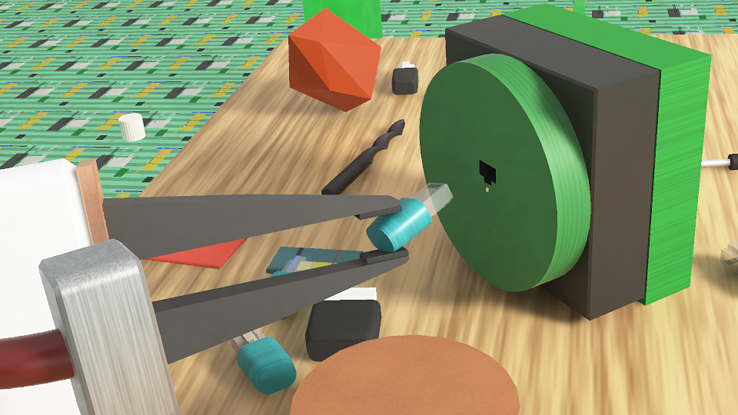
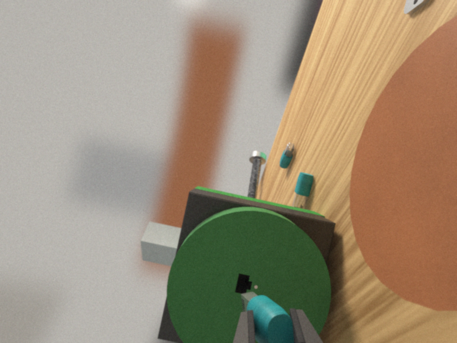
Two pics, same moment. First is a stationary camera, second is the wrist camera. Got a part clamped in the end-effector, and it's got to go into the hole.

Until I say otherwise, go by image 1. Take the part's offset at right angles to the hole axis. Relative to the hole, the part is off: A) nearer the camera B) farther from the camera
B
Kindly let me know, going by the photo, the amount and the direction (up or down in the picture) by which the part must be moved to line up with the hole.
Up, 1.1 mm
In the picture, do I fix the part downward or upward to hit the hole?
Fix it upward in the picture.
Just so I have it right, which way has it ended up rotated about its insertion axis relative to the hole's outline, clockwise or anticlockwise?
Anticlockwise
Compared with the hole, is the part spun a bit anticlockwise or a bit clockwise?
anticlockwise
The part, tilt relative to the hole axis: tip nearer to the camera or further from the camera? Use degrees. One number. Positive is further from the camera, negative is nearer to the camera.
3
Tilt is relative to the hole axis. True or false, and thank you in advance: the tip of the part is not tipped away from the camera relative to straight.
False
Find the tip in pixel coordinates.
(441, 189)
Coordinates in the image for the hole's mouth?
(487, 171)
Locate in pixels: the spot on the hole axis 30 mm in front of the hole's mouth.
(426, 191)
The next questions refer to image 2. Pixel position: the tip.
(247, 304)
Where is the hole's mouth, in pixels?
(242, 284)
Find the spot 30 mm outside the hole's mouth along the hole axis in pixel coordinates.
(246, 310)
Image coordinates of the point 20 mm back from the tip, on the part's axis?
(264, 319)
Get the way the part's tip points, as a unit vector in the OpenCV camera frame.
[-0.30, 0.13, 0.94]
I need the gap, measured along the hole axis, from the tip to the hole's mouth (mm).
22.5
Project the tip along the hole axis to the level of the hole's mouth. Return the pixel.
(244, 285)
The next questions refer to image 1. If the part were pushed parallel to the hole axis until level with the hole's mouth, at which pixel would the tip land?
(487, 174)
